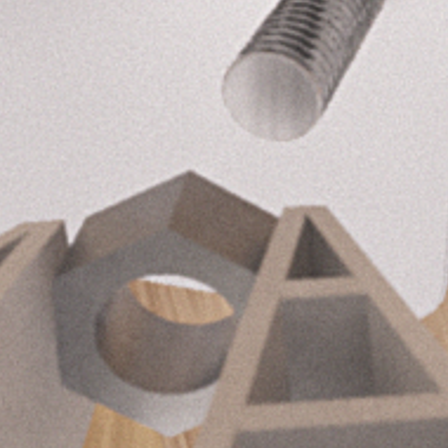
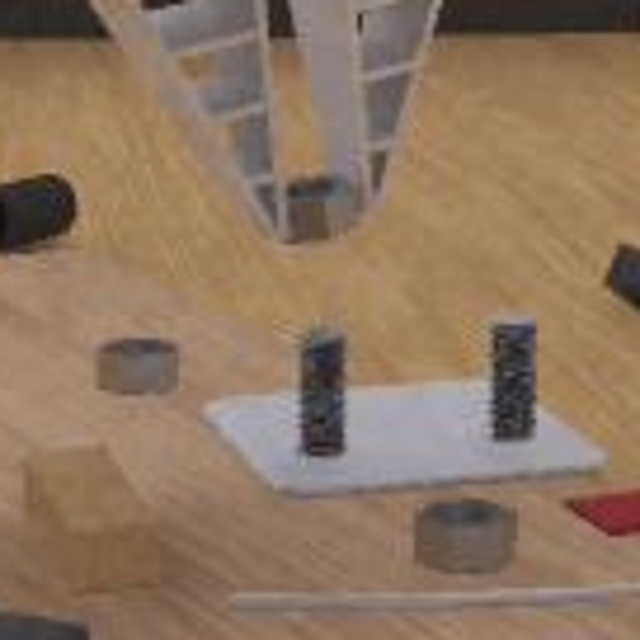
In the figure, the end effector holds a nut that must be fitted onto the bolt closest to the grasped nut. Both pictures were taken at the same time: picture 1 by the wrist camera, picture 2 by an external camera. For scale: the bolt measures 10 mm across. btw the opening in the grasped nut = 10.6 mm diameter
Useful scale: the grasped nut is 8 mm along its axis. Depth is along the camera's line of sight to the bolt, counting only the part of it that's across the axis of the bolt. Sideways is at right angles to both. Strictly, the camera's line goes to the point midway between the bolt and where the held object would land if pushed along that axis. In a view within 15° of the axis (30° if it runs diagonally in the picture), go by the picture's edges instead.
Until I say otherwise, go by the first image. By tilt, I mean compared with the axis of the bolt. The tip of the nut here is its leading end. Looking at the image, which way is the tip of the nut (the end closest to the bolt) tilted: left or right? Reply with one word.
left
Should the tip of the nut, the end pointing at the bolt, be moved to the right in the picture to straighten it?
Yes
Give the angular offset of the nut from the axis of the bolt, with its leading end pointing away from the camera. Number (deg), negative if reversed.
+10
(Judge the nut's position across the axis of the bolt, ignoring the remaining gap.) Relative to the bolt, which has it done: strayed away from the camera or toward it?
away
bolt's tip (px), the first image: (270, 99)
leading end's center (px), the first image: (191, 268)
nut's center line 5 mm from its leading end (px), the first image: (178, 307)
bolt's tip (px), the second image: (322, 330)
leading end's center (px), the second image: (316, 229)
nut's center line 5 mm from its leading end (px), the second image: (312, 205)
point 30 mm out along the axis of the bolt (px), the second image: (324, 180)
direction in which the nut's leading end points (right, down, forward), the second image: [0.13, 0.96, 0.25]
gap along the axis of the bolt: 19 mm
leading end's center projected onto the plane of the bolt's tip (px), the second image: (315, 325)
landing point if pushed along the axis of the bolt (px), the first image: (272, 137)
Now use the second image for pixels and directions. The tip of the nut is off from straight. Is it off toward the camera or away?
away
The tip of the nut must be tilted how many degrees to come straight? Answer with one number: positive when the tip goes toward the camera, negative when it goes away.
+8°
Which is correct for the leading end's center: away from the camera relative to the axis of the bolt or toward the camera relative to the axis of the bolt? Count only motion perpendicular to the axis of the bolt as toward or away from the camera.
away
